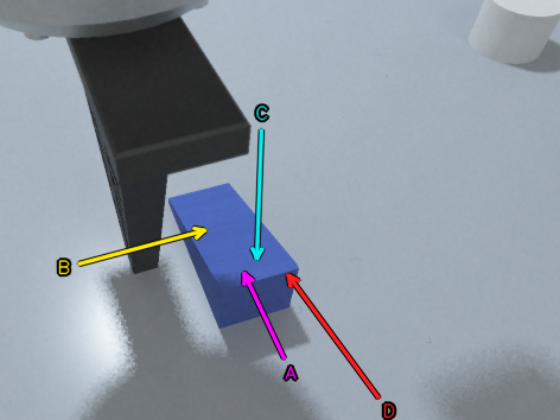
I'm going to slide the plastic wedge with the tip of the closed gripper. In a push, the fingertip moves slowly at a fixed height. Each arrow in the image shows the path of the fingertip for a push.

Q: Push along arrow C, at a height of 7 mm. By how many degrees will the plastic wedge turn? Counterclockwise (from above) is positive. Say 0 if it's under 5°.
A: 0
